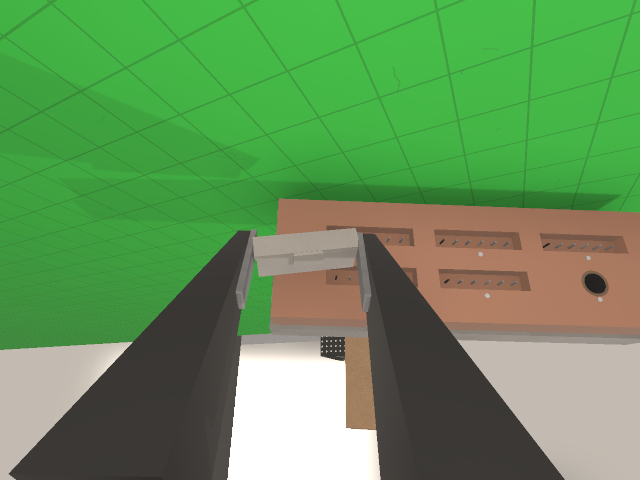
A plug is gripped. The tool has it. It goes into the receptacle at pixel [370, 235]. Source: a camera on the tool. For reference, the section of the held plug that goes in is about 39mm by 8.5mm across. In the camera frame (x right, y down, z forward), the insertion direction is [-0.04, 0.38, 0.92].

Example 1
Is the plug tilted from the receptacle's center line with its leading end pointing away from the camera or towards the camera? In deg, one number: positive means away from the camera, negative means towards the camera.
-13
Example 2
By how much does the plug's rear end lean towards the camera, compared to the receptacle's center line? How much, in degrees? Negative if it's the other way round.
-13
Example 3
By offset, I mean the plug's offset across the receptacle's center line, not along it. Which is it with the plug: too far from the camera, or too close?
Too close to the camera, 22 mm.
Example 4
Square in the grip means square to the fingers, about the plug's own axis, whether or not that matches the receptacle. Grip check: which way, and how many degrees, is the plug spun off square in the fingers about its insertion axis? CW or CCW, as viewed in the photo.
CCW 10°
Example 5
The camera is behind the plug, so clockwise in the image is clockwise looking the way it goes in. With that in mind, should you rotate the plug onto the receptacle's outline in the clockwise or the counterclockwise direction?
Rotate it in the clockwise direction.
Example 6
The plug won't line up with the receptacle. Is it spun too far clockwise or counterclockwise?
It's spun 10° too far counterclockwise.
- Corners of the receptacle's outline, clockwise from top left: [326, 225], [412, 228], [414, 246], [326, 243]
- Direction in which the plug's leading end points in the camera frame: [-0.06, 0.58, 0.81]
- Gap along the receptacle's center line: 5 mm
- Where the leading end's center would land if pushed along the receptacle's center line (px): [305, 267]
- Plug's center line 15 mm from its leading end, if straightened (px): [305, 250]
